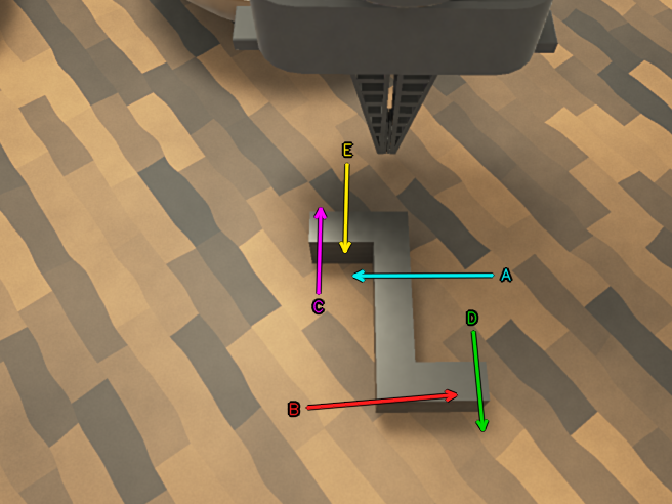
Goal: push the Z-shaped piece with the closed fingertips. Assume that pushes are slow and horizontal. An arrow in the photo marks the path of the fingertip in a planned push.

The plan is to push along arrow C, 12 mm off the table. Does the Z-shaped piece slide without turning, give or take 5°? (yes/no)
no
